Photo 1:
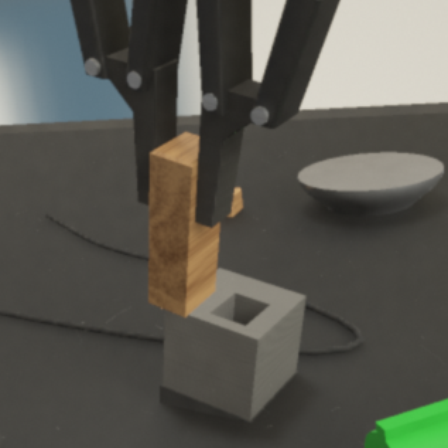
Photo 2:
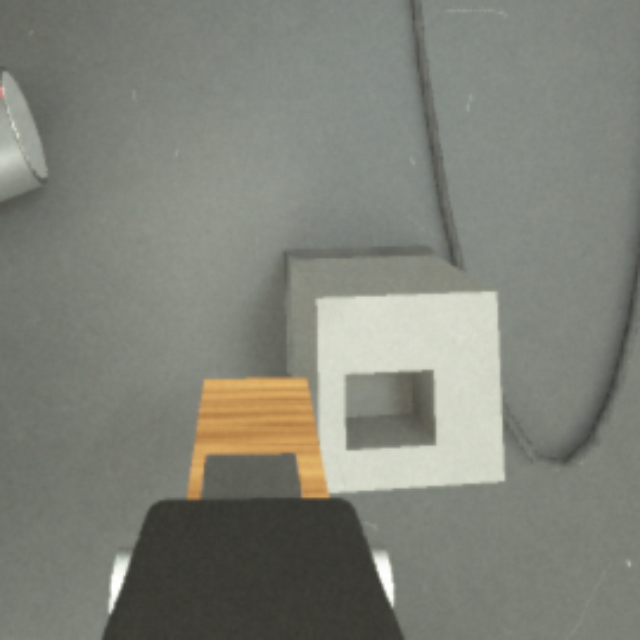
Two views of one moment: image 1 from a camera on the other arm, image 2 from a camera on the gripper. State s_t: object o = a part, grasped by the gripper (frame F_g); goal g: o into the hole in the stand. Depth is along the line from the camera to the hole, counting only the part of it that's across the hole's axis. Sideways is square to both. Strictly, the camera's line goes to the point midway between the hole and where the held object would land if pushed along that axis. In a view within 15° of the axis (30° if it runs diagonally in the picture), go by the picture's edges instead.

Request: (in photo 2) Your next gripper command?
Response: Tilt the part's back end 6 degrees to the right, pivoting on its tip. Move the part 25 mm to the right and 19 mm further from the camera. Then guide it straight in.
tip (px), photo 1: (182, 298)
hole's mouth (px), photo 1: (240, 308)
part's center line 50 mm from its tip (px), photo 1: (187, 162)
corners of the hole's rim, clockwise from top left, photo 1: (209, 313), (235, 292), (270, 304), (245, 326)
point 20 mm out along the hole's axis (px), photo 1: (244, 260)
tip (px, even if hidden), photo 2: (255, 416)
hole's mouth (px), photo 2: (390, 409)
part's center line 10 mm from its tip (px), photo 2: (256, 447)
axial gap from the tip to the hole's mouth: 15 mm
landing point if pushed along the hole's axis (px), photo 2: (248, 381)
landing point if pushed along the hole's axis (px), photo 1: (180, 337)

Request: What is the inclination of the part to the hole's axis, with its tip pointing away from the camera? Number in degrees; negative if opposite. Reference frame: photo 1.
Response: 6
